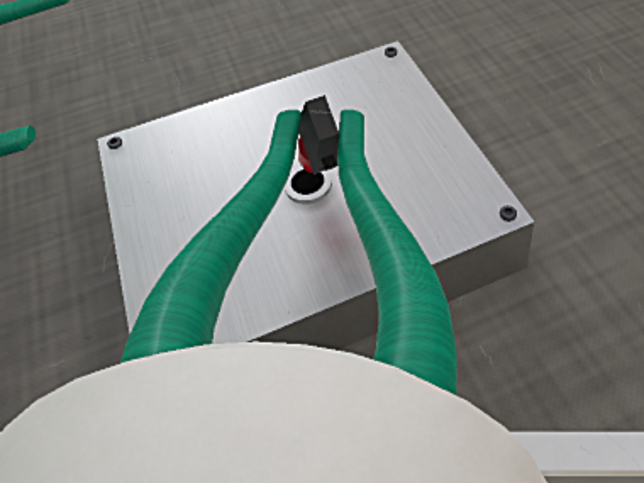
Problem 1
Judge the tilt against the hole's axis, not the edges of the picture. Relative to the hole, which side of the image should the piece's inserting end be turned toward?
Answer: Right

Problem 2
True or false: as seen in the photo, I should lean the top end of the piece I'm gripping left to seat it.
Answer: True

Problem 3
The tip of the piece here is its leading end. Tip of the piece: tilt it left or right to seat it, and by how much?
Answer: Right by 3°

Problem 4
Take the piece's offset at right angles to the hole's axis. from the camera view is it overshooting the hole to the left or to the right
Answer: to the right

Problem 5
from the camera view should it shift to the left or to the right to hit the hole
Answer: to the left

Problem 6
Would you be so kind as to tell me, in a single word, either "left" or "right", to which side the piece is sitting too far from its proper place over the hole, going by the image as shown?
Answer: right

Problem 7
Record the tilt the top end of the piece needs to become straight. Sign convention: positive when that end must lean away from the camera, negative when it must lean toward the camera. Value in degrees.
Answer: 34°

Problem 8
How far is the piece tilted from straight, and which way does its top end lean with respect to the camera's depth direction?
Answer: 34 degrees, top end toward the camera

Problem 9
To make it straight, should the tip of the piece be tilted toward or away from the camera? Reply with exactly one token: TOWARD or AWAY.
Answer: TOWARD
